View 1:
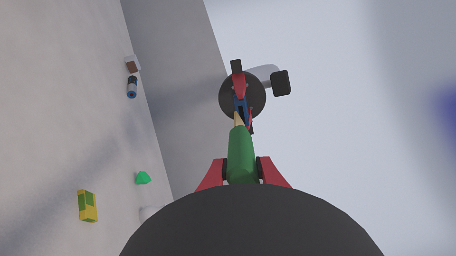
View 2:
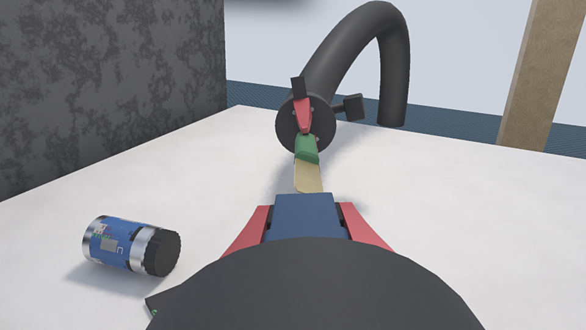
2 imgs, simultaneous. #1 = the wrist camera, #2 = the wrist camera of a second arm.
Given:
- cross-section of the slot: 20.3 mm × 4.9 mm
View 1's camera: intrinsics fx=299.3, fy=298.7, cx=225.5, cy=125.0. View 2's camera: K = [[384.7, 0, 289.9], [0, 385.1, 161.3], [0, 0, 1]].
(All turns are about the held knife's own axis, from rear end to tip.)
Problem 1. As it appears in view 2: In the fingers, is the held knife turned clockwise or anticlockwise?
clockwise
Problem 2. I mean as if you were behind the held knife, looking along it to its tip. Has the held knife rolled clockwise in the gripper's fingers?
no
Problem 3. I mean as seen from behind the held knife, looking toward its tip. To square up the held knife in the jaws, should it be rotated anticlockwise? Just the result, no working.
no
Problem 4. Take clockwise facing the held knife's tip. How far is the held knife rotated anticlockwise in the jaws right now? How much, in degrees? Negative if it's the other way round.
-28.2
